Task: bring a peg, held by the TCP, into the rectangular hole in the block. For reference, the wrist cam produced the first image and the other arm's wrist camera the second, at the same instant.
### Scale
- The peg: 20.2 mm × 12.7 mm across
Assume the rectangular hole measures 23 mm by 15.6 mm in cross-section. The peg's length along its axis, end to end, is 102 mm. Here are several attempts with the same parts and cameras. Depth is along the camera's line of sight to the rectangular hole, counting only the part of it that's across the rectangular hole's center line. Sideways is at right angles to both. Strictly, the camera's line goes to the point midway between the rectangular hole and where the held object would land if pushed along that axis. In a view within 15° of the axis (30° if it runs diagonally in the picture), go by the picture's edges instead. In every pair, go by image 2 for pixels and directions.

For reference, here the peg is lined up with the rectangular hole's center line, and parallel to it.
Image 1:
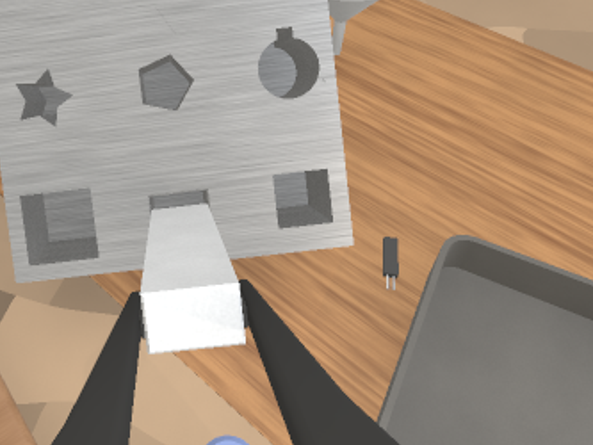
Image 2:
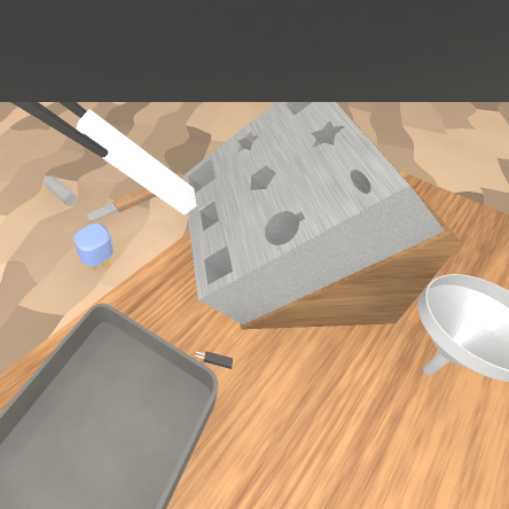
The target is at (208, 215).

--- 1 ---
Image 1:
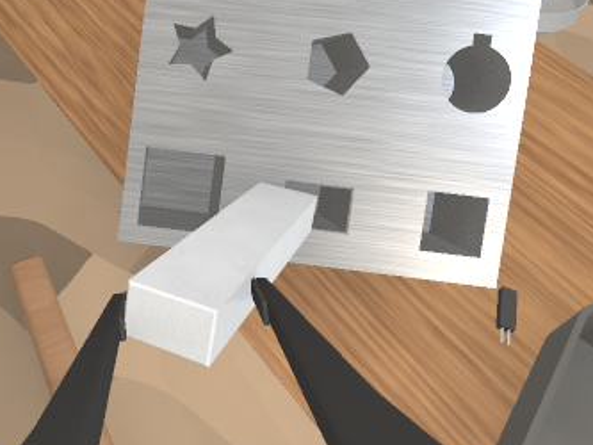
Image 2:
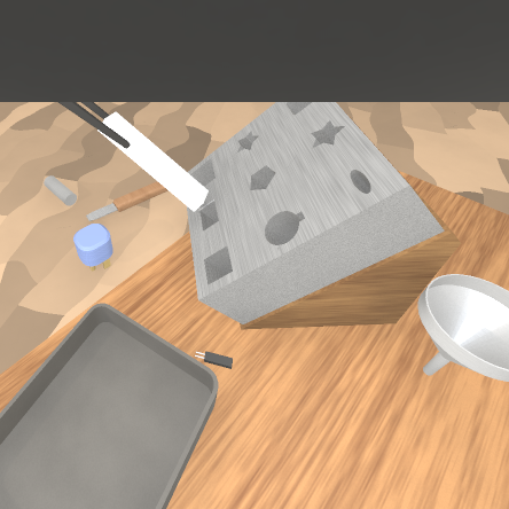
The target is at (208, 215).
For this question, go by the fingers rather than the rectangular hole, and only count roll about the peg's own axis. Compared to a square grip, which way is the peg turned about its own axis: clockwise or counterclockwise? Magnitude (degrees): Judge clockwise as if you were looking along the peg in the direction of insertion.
Clockwise, 16°
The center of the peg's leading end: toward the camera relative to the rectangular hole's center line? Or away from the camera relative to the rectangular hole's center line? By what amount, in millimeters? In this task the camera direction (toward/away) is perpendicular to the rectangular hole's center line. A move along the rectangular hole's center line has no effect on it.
Away, 10.6 mm
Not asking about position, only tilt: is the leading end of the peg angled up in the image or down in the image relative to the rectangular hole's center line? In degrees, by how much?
Down, 4°
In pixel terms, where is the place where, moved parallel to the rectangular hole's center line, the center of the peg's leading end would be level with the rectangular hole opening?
(206, 204)

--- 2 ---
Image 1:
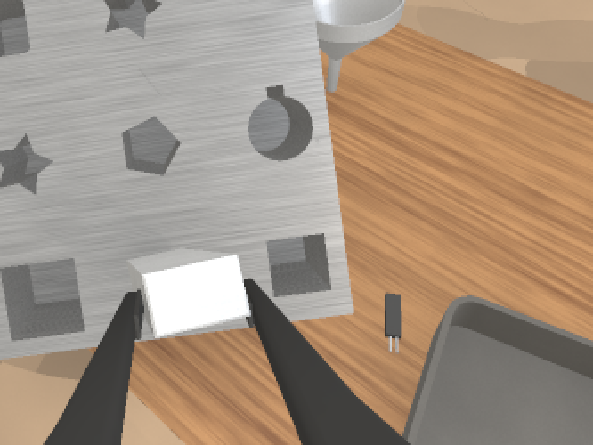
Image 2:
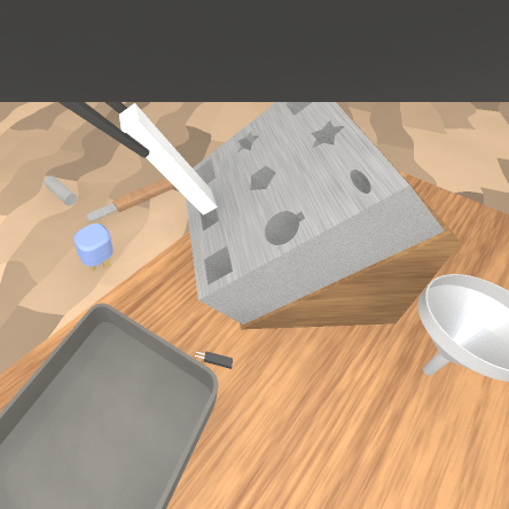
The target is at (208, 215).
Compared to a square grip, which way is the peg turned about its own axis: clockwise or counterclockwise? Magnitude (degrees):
Counterclockwise, 5°
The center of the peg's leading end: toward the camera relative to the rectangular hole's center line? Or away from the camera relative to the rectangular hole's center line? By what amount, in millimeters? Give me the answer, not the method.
Toward, 0.5 mm
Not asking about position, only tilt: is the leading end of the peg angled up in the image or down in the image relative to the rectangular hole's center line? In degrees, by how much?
Down, 7°
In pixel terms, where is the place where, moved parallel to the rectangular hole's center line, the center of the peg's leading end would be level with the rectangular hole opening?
(214, 207)

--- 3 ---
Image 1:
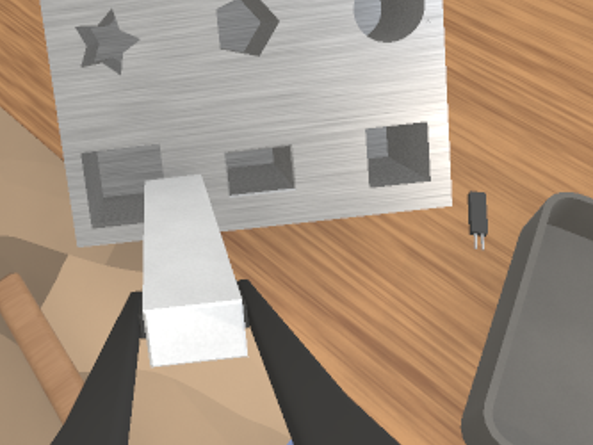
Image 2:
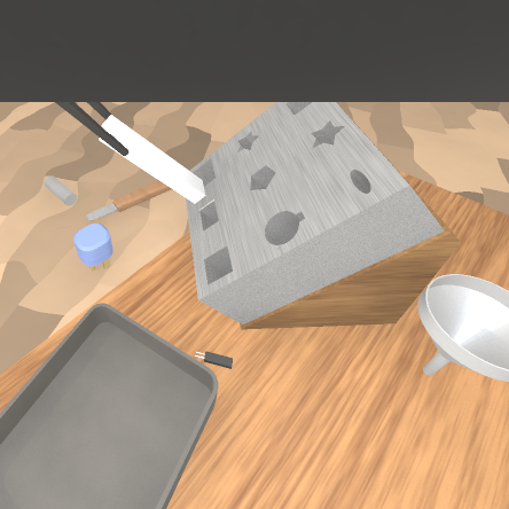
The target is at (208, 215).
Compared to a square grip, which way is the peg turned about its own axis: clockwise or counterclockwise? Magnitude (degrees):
0°
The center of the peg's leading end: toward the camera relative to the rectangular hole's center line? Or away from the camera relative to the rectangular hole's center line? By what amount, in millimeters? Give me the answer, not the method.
Away, 29.5 mm
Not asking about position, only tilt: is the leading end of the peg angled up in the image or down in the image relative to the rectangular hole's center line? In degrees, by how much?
Up, 2°
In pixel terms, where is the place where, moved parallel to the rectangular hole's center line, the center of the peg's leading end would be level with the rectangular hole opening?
(199, 192)
